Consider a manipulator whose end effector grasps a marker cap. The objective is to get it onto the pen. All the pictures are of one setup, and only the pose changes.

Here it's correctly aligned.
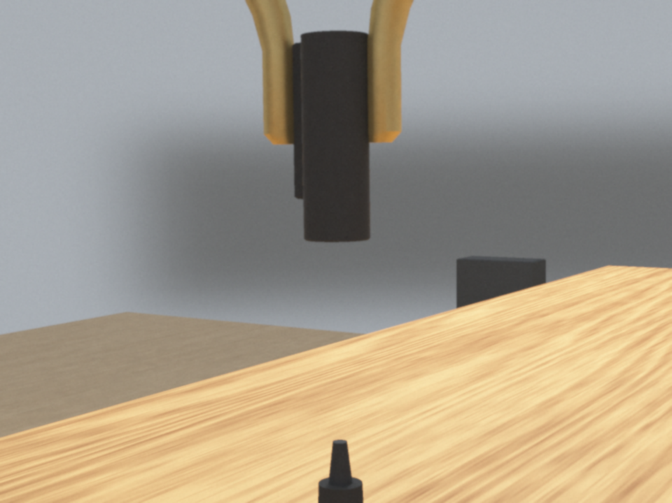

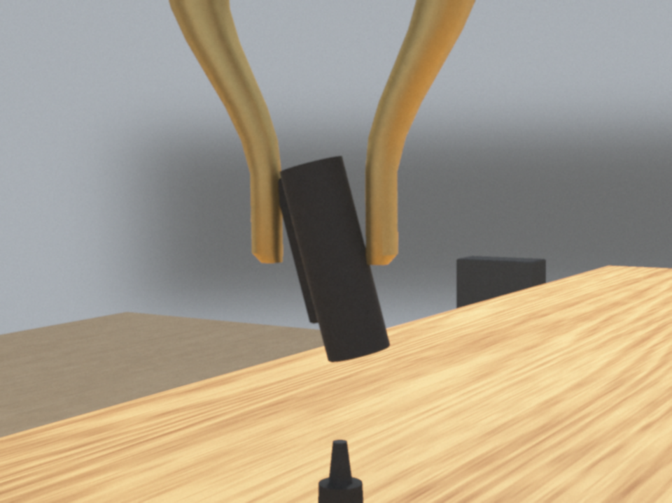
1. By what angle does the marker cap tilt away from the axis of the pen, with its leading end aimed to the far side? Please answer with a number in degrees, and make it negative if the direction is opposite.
-4
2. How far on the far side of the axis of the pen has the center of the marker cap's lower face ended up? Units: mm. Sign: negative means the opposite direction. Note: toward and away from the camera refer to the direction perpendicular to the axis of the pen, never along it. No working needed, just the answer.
4.6
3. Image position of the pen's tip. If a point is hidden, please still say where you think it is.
(339, 441)
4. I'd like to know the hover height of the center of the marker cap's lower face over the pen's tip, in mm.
16.4 mm

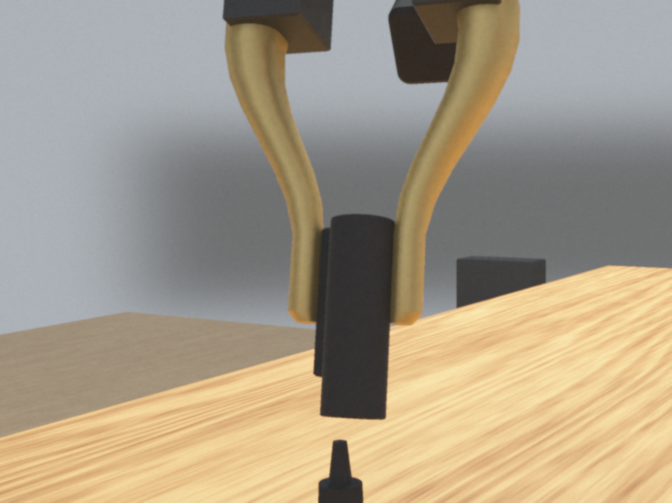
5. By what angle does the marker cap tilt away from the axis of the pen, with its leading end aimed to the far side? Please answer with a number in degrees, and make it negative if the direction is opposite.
-16
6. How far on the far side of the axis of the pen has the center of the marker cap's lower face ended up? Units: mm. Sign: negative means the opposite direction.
-2.7
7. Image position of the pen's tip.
(339, 441)
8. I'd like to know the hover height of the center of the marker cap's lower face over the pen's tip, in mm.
5.3 mm

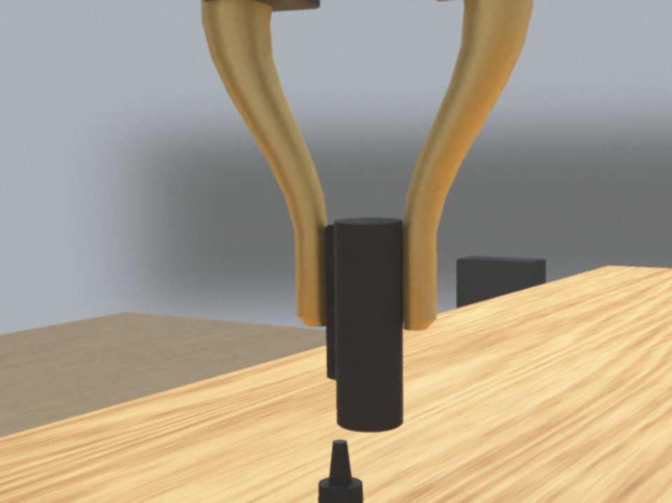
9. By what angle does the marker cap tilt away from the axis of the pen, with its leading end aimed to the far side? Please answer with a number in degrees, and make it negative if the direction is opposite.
2
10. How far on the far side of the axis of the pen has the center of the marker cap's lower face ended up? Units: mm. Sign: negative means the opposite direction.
-4.1
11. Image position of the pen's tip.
(339, 441)
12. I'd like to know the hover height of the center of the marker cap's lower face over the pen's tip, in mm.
4.6 mm

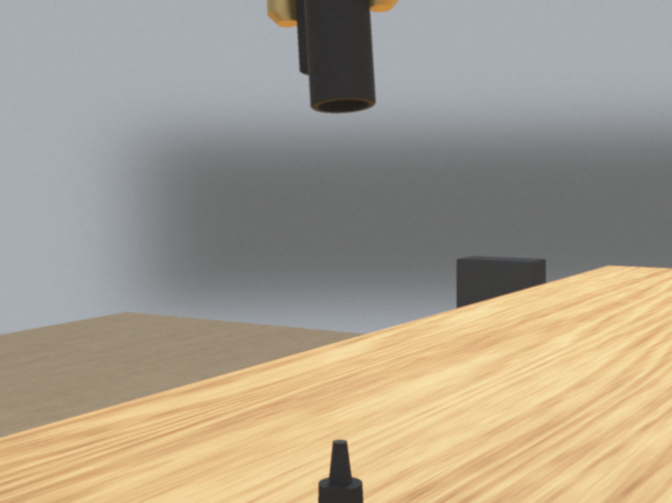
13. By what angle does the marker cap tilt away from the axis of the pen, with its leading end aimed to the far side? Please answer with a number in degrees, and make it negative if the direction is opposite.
-11
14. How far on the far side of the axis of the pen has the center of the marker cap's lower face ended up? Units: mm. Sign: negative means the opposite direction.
4.5
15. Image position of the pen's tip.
(339, 441)
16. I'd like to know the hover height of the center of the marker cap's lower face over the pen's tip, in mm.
65.1 mm

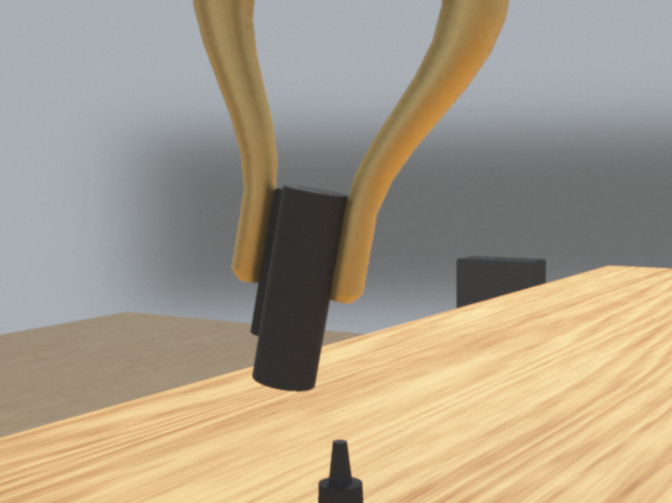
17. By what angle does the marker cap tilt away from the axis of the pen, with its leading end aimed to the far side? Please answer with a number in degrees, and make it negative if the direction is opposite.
3
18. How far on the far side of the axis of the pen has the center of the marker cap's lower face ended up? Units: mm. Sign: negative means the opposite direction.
5.3
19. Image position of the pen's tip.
(339, 441)
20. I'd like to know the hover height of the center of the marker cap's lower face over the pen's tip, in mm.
10.8 mm

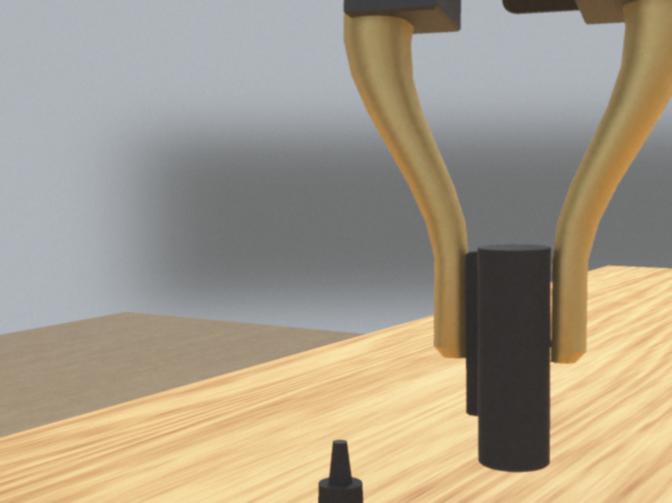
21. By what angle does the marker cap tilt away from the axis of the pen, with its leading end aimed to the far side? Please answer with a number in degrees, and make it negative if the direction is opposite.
0
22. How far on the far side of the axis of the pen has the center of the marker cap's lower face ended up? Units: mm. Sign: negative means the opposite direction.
-13.4
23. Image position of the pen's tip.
(339, 441)
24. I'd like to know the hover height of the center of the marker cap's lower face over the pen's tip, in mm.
0.1 mm
